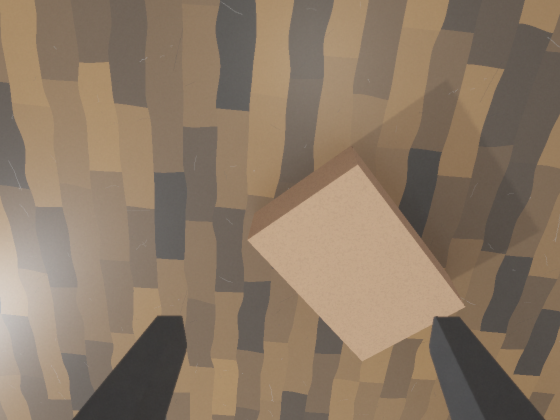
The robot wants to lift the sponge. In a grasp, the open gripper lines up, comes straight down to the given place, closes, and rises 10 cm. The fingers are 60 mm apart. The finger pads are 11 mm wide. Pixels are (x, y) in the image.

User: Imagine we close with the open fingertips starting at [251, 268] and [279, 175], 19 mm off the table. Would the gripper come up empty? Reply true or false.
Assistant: true
